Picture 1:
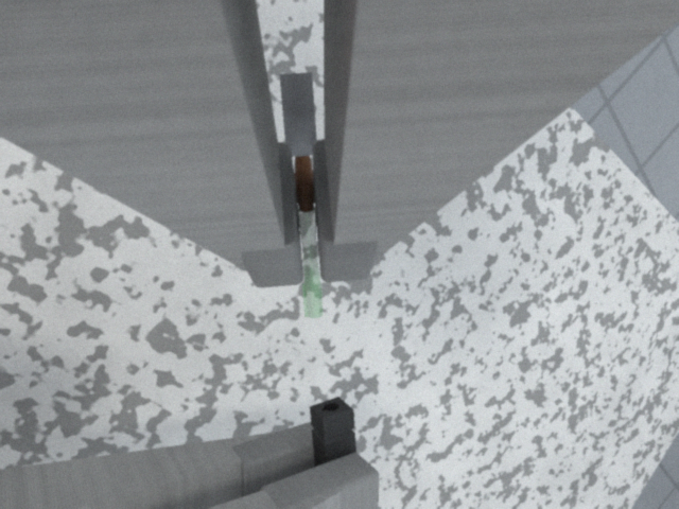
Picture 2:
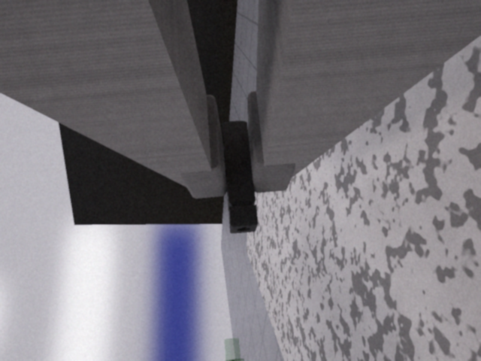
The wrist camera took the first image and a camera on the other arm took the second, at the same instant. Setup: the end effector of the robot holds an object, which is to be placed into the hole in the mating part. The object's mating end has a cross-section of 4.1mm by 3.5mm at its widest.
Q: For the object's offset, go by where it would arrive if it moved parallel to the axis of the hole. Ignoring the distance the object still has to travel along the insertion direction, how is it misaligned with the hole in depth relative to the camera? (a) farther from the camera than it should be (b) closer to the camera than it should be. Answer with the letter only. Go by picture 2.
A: b
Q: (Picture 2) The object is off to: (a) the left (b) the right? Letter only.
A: a
